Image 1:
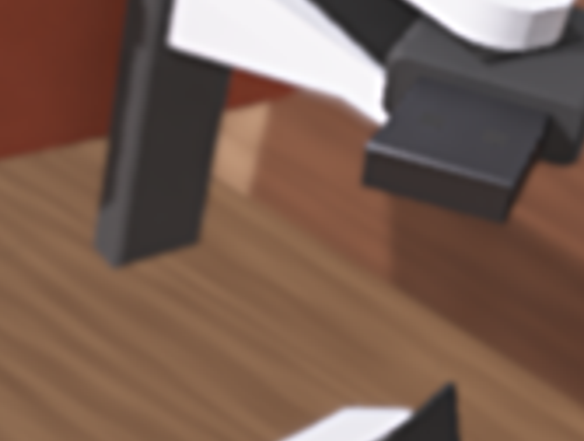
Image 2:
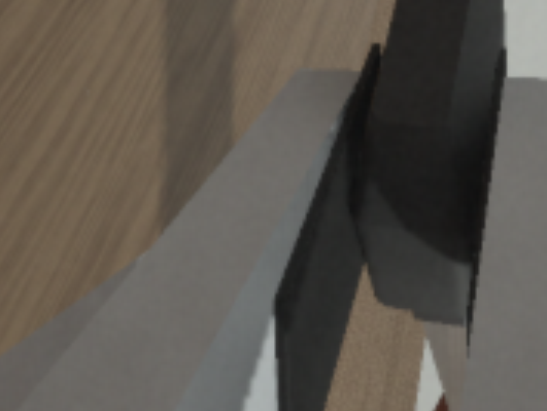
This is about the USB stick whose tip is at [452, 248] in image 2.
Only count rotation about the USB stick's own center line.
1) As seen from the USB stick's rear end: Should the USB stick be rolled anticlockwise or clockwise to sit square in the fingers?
anticlockwise

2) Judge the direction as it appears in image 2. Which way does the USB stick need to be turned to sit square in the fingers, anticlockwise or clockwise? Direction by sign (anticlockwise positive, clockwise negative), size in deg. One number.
5

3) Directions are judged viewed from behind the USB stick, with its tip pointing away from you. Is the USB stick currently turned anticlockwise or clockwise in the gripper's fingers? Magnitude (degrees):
5° clockwise

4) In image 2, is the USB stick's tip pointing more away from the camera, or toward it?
away

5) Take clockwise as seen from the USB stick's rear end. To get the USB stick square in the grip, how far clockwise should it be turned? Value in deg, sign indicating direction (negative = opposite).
-5
